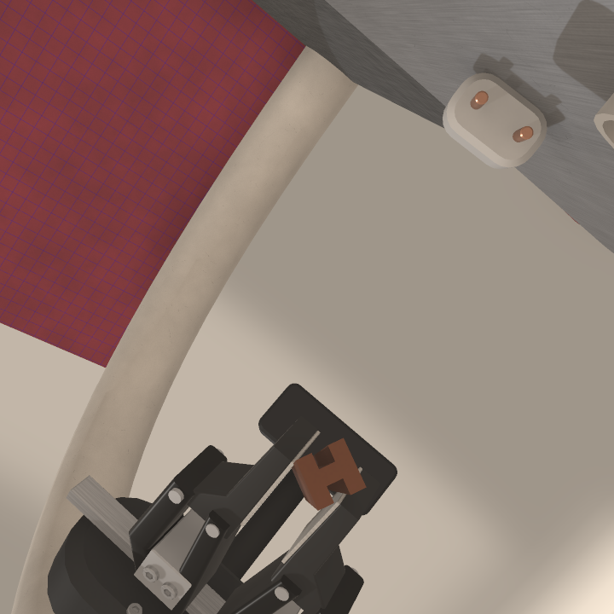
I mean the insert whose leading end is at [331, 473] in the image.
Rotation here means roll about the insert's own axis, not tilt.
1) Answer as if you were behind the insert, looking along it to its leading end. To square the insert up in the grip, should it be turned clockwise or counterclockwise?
Clockwise
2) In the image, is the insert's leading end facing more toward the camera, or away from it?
Toward
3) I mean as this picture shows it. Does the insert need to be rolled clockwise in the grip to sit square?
No
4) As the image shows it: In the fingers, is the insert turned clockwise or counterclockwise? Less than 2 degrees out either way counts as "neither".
Clockwise
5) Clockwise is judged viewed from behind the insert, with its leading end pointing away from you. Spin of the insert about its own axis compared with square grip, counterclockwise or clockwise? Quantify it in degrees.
Counterclockwise, 25.1 degrees
